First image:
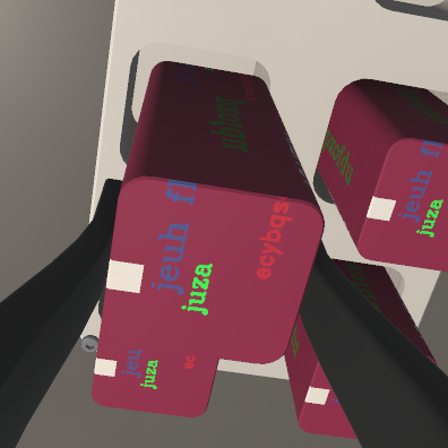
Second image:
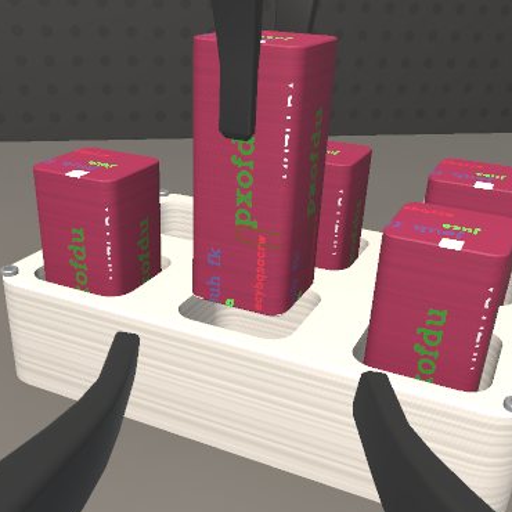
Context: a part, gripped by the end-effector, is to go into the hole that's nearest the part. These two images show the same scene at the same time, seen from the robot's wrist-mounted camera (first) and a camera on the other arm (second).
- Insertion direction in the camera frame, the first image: [0.00, -0.41, 0.91]
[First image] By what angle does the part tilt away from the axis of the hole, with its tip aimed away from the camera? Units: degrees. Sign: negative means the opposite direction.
0.0
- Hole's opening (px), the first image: (193,118)
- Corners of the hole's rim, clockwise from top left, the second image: (168,313), (224,269), (327,293), (284,344)
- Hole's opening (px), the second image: (251,303)
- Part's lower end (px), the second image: (254,288)
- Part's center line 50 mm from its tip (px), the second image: (262,136)
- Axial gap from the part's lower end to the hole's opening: 5 mm
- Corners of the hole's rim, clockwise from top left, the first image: (134,37), (276,62), (246,190), (116,169)
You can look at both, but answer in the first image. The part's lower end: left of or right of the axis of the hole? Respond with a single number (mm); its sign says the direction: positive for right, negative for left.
2
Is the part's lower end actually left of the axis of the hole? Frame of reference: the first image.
No
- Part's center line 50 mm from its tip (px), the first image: (205,203)
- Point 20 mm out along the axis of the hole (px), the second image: (254,247)
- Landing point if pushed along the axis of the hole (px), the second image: (253,300)
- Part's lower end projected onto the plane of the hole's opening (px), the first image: (201,119)
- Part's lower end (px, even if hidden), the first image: (201,124)
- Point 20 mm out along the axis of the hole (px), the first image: (193,142)
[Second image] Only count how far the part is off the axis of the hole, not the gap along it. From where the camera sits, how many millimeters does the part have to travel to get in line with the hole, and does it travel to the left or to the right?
1 mm, to the left
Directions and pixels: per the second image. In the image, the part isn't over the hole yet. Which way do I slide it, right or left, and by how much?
Left, 1 mm
